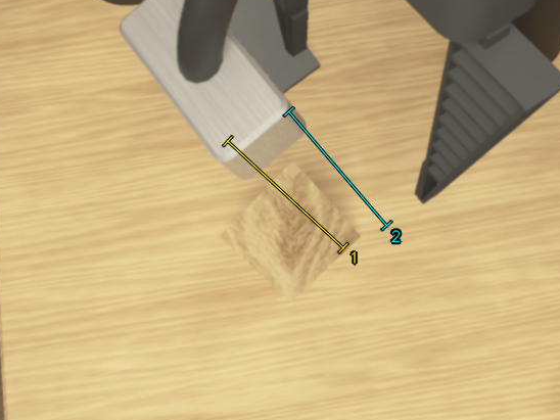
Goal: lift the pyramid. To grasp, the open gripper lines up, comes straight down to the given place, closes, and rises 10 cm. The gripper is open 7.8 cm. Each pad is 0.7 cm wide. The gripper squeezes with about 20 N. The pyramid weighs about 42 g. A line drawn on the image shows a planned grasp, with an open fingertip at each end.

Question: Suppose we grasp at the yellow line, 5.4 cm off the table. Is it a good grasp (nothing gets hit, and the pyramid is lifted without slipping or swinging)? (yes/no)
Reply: yes
